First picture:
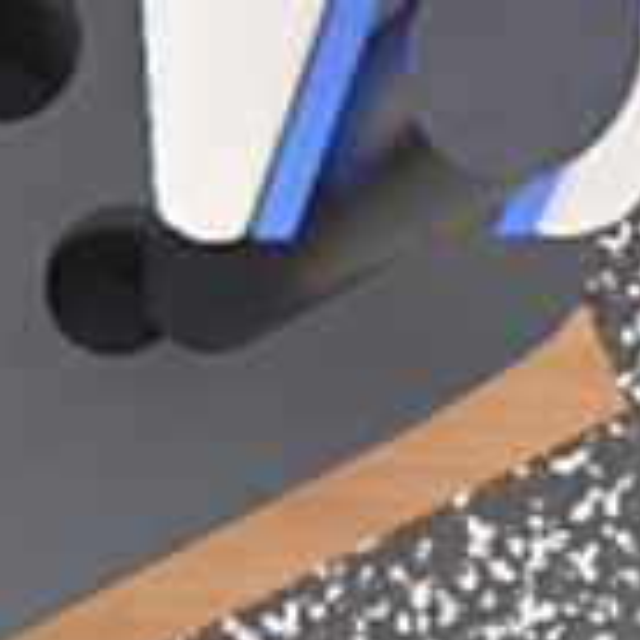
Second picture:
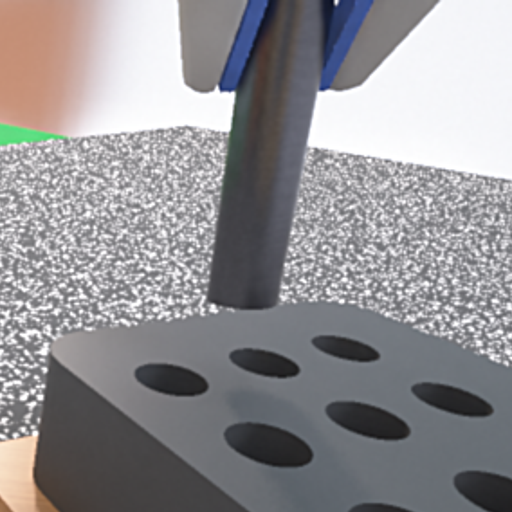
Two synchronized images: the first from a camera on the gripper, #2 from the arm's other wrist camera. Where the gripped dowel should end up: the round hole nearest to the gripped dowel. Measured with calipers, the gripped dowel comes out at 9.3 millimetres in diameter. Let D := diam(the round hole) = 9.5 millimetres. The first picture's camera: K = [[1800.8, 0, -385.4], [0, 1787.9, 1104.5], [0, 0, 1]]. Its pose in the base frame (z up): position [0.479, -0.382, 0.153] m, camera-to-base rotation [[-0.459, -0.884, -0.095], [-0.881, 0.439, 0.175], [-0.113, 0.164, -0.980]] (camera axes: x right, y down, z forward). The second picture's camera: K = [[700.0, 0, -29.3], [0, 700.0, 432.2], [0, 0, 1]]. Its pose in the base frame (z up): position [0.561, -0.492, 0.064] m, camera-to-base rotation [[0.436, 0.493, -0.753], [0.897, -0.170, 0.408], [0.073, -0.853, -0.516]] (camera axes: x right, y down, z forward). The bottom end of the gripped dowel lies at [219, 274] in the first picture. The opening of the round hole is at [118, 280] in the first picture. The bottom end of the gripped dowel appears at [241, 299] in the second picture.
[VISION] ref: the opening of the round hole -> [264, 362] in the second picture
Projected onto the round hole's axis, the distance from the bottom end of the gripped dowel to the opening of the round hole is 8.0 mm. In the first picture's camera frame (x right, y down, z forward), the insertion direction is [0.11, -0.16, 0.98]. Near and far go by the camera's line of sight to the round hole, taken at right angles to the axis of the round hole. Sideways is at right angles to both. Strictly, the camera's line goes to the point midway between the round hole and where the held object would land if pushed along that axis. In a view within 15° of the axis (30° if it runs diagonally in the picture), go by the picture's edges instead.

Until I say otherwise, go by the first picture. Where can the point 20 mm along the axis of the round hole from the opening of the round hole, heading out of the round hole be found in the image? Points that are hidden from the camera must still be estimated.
[177, 175]
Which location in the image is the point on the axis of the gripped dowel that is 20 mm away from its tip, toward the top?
[339, 187]
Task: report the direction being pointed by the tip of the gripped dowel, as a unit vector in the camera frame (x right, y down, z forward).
[0.03, -0.23, 0.97]
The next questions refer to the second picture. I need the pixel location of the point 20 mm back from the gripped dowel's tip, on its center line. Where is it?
[267, 139]
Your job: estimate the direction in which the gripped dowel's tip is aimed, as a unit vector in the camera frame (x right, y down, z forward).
[0.01, 0.89, 0.46]
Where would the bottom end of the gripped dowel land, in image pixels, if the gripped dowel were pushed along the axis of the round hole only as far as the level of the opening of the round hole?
[225, 354]
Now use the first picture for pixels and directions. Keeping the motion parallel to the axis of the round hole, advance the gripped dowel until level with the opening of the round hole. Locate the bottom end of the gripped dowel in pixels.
[192, 309]
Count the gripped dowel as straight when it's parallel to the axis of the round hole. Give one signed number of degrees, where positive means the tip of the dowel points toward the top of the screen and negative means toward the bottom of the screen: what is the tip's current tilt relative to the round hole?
4
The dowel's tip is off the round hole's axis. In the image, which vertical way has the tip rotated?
Up
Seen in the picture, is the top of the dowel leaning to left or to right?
right
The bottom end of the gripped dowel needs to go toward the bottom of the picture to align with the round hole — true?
No
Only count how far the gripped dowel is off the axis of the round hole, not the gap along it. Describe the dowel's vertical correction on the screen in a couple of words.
Move it up
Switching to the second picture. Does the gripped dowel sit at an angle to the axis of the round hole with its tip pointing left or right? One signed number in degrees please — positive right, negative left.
6
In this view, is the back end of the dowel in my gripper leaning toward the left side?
Yes
